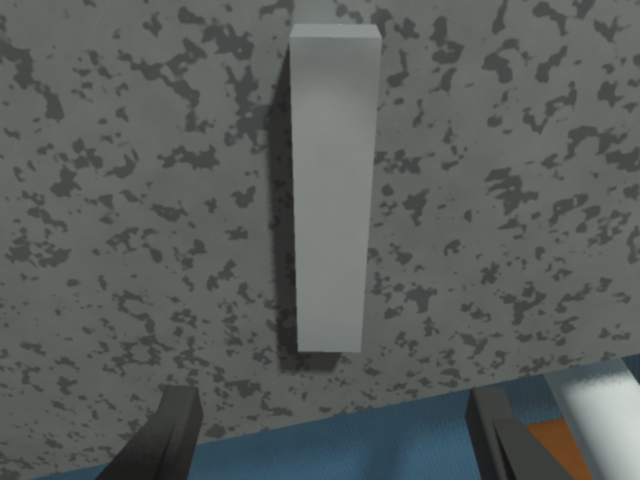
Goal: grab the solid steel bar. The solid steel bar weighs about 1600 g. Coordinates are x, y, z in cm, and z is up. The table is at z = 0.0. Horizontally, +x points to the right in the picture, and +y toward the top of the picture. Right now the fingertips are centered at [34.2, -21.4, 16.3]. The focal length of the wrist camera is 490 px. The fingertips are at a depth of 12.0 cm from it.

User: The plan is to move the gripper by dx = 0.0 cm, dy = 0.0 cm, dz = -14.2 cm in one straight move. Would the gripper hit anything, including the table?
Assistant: No

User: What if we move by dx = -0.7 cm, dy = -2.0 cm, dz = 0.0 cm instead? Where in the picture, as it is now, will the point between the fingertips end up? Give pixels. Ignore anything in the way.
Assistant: [304, 450]
